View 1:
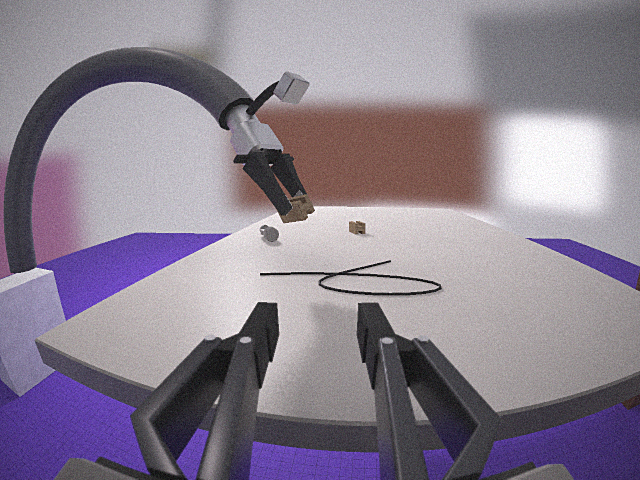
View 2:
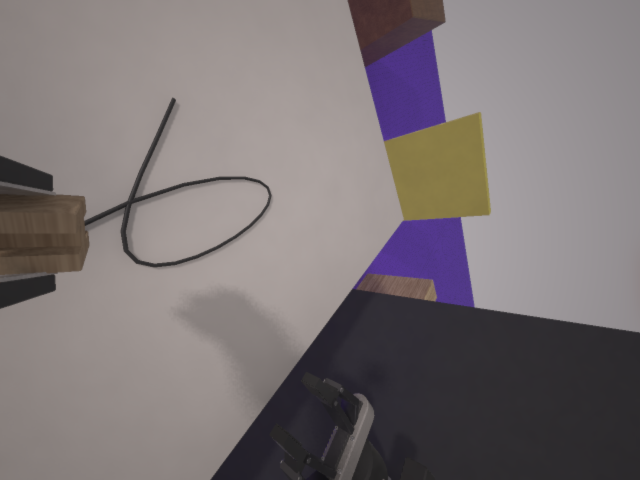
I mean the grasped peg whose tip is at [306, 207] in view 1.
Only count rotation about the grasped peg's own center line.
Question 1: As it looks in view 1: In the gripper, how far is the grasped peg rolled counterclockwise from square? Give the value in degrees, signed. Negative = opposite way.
24
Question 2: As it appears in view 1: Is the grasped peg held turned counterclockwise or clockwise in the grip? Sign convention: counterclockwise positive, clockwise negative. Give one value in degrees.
24
